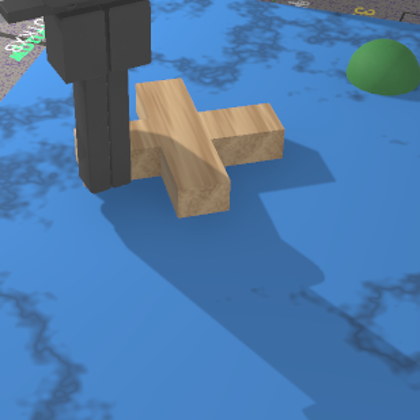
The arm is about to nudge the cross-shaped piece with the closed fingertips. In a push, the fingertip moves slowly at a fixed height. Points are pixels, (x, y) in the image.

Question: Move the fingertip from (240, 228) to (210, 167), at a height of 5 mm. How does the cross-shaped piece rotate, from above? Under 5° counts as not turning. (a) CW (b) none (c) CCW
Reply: c
